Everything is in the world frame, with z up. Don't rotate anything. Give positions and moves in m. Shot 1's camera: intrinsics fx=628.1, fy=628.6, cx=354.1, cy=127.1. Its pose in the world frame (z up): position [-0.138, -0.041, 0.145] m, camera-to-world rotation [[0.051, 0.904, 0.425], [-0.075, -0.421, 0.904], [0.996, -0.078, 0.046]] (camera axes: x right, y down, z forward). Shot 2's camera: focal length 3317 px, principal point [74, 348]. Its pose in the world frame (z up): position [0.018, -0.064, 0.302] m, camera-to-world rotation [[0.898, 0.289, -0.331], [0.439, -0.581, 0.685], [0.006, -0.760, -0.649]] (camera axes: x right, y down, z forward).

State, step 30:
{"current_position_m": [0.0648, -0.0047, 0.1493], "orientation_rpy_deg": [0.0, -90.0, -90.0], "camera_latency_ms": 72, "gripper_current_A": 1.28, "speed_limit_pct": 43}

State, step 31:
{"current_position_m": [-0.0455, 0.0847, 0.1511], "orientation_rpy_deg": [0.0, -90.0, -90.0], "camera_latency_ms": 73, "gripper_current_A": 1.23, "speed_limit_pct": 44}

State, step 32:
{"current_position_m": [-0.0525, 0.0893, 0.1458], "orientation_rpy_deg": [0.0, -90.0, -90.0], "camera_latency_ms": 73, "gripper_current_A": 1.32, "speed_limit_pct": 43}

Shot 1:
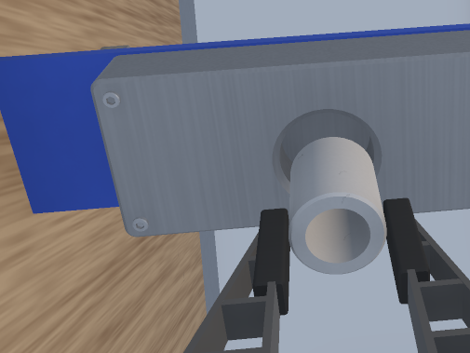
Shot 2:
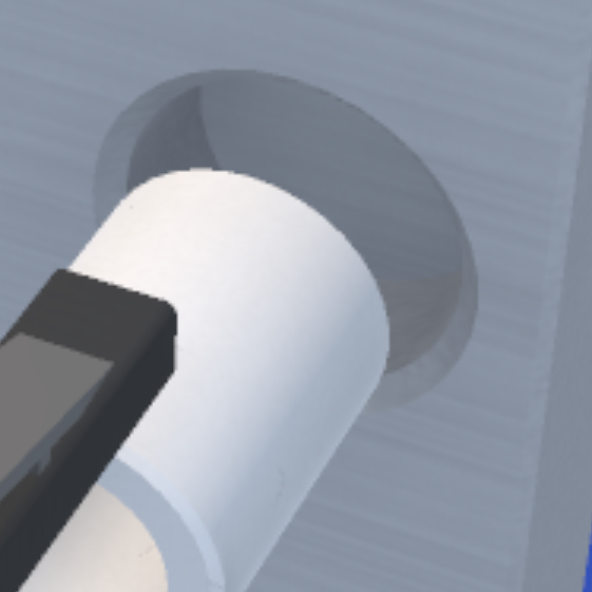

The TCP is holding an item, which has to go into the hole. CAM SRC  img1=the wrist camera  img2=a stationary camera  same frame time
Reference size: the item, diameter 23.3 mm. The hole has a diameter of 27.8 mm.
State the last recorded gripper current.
1.32 A

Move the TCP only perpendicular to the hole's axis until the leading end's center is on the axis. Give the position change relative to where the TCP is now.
[-0.0005, 0.0000, -0.0011]

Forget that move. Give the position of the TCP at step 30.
[0.0648, -0.0047, 0.1493]
